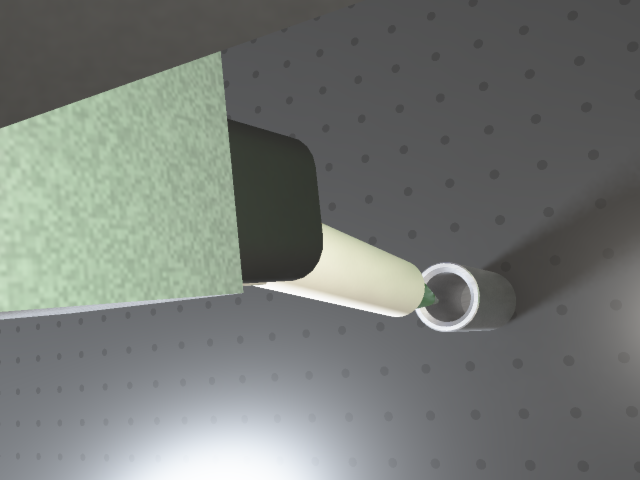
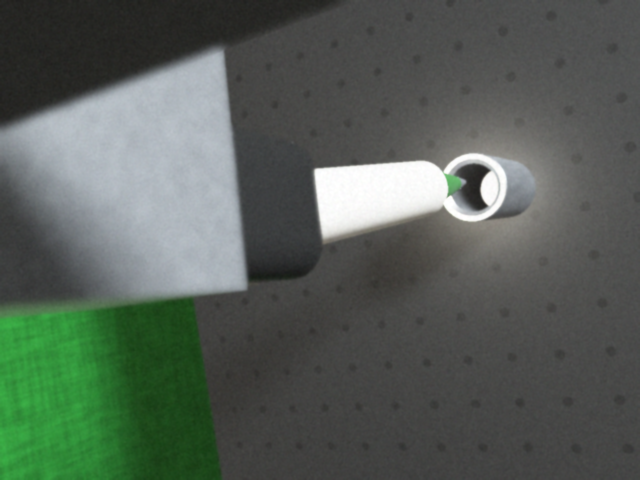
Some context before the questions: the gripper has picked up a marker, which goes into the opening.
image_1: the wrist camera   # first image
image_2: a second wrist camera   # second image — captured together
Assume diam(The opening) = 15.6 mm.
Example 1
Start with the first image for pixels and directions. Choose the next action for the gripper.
Tilt the marker's tail end 4.4 degrees down in the image and 2.5 degrees away from the camera, pivoting on its leading end. Move the marker 1.5 mm up in the image. Then guide it straight in.
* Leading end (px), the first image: (436,301)
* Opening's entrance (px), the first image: (444,296)
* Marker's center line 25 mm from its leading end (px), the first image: (407,291)
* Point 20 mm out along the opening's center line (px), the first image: (421,294)
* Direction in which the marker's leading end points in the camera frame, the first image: [0.46, 0.18, 0.87]
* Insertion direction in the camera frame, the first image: [0.50, 0.11, 0.86]
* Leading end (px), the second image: (463,182)
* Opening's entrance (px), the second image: (471,187)
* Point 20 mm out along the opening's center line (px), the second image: (451,186)
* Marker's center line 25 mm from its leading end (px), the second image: (432,187)
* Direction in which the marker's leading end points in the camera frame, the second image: [0.53, -0.14, 0.84]
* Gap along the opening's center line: 7.8 mm
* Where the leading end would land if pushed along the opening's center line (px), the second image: (471,182)
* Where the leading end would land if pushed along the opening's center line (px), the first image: (445,301)
